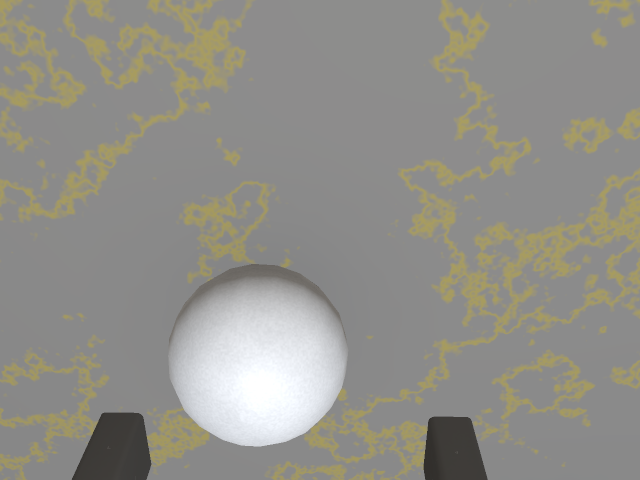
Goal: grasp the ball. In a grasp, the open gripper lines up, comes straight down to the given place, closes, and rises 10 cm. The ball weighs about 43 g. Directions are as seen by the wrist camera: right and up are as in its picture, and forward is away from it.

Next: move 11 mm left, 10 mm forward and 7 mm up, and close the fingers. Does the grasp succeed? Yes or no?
No

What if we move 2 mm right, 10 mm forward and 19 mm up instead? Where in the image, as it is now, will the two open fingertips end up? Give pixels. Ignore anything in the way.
(166, 354) and (426, 357)

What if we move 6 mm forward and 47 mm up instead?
(154, 245) and (421, 248)

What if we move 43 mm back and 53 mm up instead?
(82, 219) and (465, 222)

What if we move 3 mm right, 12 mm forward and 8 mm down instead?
(171, 453) and (428, 457)

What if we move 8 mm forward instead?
(156, 428) and (420, 432)

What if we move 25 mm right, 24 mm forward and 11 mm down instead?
(258, 448) and (497, 451)

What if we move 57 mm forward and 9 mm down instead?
(194, 412) and (396, 415)

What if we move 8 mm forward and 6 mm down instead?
(157, 449) and (419, 453)
